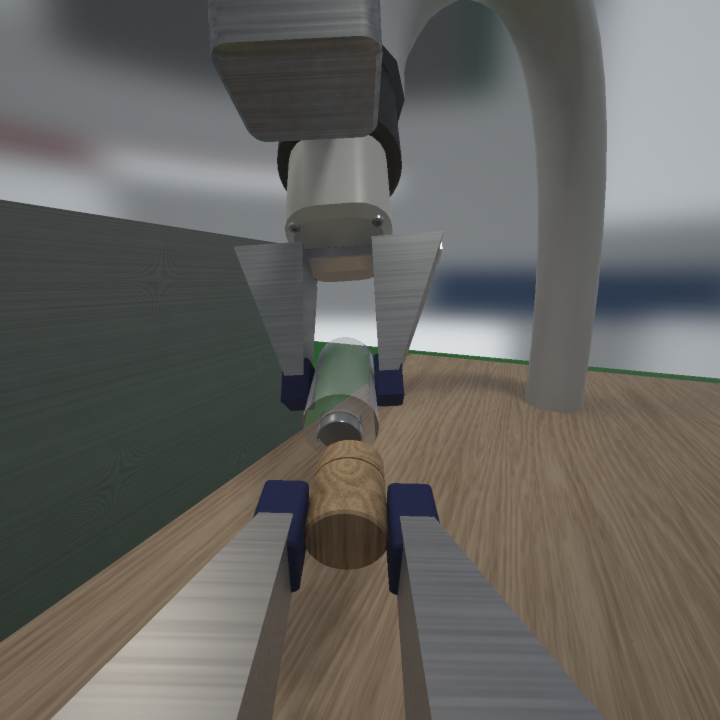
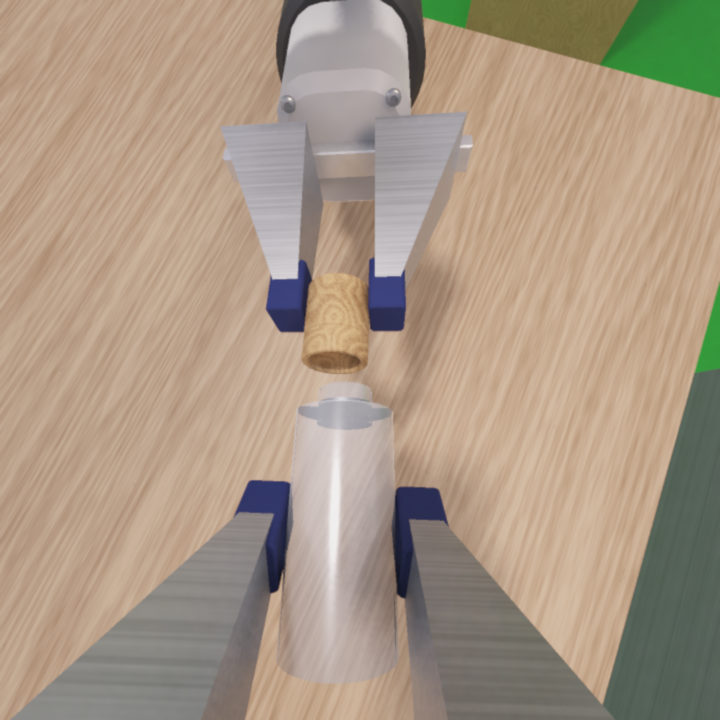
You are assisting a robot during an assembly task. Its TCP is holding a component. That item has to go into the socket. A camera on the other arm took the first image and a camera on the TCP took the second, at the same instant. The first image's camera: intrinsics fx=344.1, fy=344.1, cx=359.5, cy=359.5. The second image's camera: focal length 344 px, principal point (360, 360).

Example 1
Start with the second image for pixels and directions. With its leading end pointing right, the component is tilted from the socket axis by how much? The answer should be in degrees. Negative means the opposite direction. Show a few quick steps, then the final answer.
Leading end at (345, 389)
50 mm back along its center line: (338, 621)
If it were straight, that would be at (333, 621)
The difference has a component of 5.3 px right
At about 4.84 px/mm, that's 5.3 / 4.84 = 1.1 mm
Its rear end leans asin(1.1 / 50) = 1° that way, so its leading end points left
Final answer: -1
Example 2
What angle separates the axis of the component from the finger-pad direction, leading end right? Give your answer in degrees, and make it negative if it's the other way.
-2
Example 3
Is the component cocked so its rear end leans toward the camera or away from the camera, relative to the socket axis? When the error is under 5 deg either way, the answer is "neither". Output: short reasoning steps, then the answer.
If it were straight, the component would be seen about 73° from end-on
It's seen about 73° from end-on
Its rear end leans 73 - 73 = 0°
Final answer: neither
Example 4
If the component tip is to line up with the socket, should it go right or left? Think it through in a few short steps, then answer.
Leading end at (345, 389), socket at (334, 363)
Gap along the axis ≈ 8.4 mm
Pushed straight in, it lands at (347, 359)
Its miss has a component of 12.2 px right
Scale that way ≈ 3.64 px/mm
Offset = 12.2 / 3.64 = 3.4 mm
Final answer: left
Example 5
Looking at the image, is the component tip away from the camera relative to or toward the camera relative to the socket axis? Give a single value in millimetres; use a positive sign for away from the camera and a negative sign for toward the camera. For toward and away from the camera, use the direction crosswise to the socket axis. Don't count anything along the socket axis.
-2.9
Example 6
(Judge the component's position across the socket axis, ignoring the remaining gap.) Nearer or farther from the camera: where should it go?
farther
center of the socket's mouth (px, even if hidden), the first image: (350, 466)
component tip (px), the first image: (339, 439)
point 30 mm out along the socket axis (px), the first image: (354, 408)
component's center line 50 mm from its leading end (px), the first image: (345, 367)
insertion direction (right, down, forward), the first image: [-0.02, 0.41, -0.91]
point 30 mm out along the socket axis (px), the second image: (327, 476)
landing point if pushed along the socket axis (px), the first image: (337, 458)
